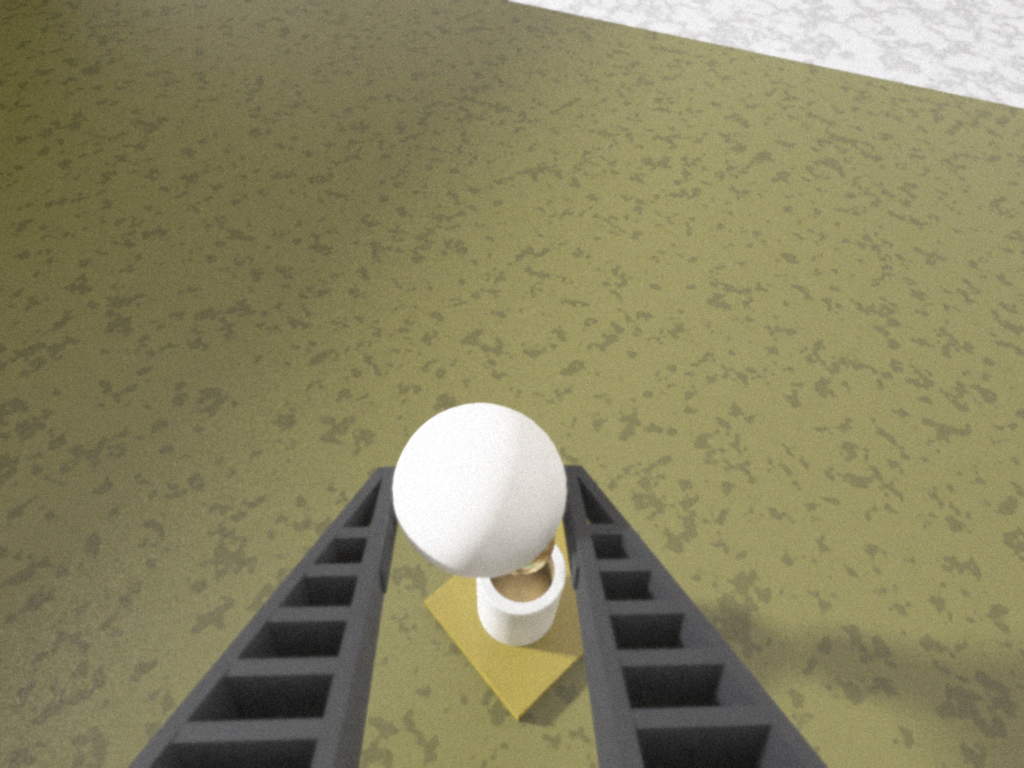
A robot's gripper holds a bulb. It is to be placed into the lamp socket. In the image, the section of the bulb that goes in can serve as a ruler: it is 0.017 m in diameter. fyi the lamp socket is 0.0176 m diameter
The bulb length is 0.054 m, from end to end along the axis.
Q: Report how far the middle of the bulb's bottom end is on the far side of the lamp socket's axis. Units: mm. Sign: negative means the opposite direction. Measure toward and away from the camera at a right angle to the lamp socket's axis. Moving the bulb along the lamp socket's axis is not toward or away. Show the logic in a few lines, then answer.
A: Lower end at [523, 542], lamp socket at [521, 568]
Gap along the axis ≈ 11.5 mm
Pushed straight in, it lands at [521, 558]
Its miss has a component of 9.8 px further from the camera
Scale that way ≈ 3.68 px/mm
Offset = 9.8 / 3.68 = 2.7 mm
Answer: 2.7

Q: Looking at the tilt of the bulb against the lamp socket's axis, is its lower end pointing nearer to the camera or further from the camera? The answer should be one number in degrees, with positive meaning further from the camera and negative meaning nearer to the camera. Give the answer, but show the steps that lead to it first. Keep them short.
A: Lower end at [523, 542]
50 mm back along its center line: [461, 464]
If it were straight, that would be at [536, 436]
The difference has a component of 31.9 px nearer to the camera
At about 4.73 px/mm, that's 31.9 / 4.73 = 6.7 mm
Its top leans asin(6.7 / 50) = 8° that way, so its lower end points further from the camera
Answer: 8

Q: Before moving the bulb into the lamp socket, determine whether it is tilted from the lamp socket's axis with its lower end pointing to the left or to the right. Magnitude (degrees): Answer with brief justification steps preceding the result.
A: Lower end at [523, 542]
50 mm back along its center line: [461, 464]
If it were straight, that would be at [536, 436]
The difference has a component of 70.7 px to the left
At about 5.45 px/mm, that's 70.7 / 5.45 = 13.0 mm
Its top leans asin(13.0 / 50) = 15° that way, so its lower end points to the right
Answer: 15° right
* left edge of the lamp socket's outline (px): [488, 564]
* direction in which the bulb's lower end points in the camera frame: [0.24, 0.49, 0.84]
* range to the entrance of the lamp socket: 16.8 cm
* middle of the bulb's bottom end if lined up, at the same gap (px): [523, 552]
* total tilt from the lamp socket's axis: 17°
